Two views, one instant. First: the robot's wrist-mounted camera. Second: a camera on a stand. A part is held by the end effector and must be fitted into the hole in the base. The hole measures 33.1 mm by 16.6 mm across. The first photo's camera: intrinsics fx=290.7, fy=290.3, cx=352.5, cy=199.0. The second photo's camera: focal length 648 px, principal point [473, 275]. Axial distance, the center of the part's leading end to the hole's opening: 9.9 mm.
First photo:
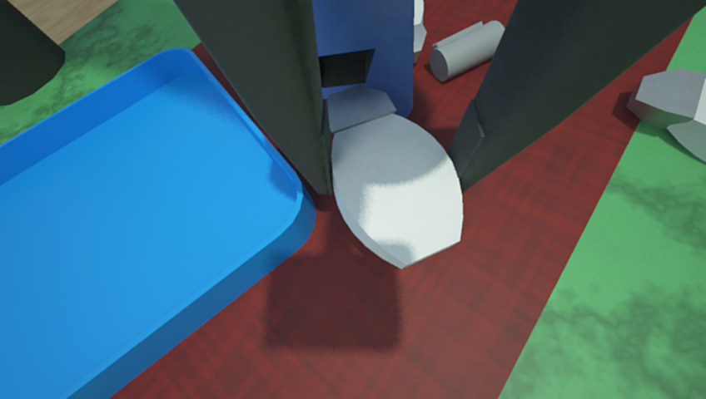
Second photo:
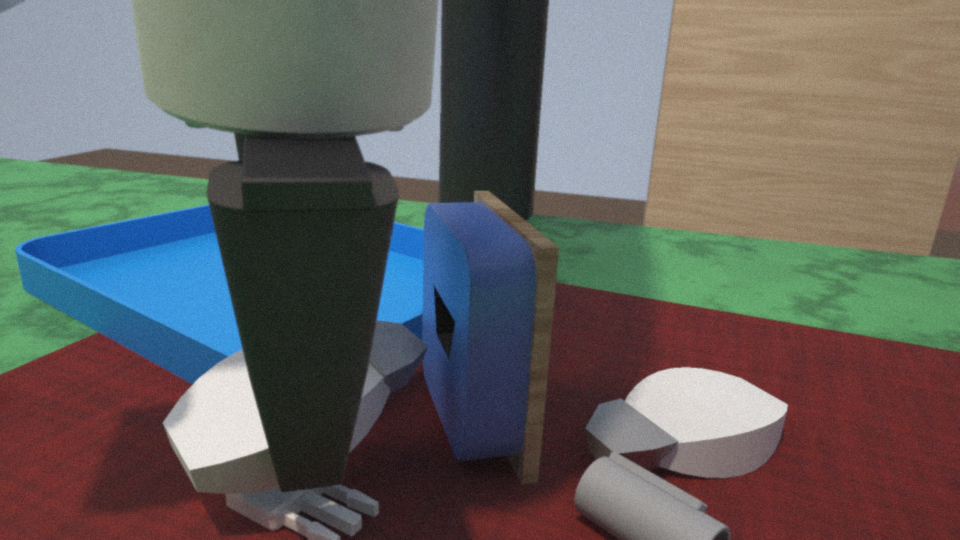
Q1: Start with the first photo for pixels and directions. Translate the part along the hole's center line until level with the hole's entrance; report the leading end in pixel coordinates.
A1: [345, 80]
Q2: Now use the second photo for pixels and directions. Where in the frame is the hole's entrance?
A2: [443, 324]
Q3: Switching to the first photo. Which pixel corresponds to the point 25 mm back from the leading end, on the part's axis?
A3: [368, 140]
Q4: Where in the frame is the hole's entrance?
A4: [340, 70]
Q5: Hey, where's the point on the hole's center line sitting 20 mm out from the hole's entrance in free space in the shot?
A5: [338, 104]
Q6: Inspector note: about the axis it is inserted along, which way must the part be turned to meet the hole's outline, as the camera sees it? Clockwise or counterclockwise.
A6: counterclockwise
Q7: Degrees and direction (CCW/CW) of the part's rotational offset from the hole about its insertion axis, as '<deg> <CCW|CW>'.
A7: 11 CW
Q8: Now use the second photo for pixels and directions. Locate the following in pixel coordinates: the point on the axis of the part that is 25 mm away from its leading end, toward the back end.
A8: [348, 374]
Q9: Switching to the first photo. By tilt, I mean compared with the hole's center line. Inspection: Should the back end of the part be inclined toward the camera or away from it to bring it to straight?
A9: The back end should be inclined 4° toward the camera.
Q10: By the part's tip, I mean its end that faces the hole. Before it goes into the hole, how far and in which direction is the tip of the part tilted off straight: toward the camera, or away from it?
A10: 4° toward the camera
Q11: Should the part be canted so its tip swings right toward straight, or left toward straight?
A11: Right
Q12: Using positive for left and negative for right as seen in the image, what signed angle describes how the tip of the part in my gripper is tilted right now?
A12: 25°
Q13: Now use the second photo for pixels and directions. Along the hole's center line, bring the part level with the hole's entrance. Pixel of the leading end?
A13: [443, 340]
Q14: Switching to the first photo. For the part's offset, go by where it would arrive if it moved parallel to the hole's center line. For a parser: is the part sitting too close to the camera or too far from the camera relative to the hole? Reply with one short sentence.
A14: It is too far from the camera.
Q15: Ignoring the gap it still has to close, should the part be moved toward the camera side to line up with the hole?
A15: Yes
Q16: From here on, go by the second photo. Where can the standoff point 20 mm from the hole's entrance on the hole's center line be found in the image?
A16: [383, 328]
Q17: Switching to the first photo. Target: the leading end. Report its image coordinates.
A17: [344, 95]
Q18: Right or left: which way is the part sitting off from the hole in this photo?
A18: right
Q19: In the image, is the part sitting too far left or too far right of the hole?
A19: Right
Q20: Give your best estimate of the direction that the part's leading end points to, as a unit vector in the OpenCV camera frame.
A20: [-0.40, -0.85, 0.33]
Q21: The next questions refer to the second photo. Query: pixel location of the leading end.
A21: [414, 343]
